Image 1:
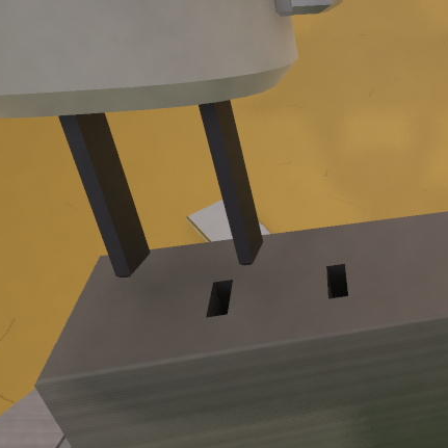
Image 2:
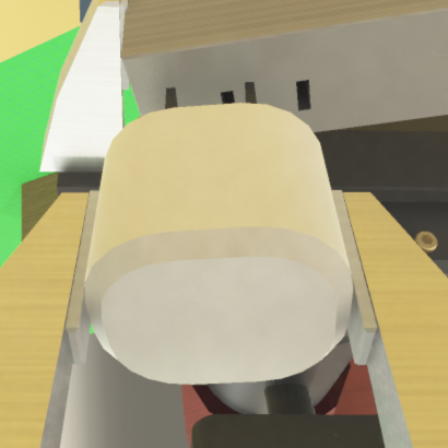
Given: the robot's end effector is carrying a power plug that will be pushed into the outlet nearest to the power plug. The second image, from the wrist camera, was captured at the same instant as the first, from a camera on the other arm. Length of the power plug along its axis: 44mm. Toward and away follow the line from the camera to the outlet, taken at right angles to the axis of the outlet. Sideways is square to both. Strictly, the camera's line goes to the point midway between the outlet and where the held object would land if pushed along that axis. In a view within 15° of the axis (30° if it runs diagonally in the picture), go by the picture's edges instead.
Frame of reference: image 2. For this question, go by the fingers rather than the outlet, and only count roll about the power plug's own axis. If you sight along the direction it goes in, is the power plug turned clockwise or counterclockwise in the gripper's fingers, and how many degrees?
Counterclockwise, 5 degrees
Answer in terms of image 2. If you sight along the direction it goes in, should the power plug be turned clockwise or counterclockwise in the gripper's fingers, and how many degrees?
Clockwise, 5 degrees
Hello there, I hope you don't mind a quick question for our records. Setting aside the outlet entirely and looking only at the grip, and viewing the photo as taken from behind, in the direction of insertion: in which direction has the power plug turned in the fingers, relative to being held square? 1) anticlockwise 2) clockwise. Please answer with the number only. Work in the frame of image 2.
1
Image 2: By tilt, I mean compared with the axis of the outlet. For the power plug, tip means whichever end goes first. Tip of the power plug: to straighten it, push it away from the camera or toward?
Toward
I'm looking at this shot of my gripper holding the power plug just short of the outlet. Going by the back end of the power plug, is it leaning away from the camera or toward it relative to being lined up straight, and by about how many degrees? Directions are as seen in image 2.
Toward the camera, 8°
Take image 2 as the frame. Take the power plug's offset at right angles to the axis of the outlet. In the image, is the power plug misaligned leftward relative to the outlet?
Yes
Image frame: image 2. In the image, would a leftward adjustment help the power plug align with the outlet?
No
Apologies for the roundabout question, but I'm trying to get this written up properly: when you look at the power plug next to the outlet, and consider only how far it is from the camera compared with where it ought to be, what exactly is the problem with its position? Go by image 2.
It's too close to the camera
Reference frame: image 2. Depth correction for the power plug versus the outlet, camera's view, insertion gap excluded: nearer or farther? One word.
farther
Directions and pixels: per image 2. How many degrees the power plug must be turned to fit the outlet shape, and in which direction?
5° counterclockwise
